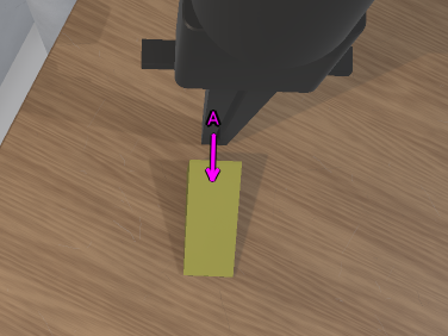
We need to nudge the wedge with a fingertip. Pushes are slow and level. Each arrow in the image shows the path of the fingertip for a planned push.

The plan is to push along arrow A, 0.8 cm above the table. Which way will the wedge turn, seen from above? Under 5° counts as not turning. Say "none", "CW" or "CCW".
none
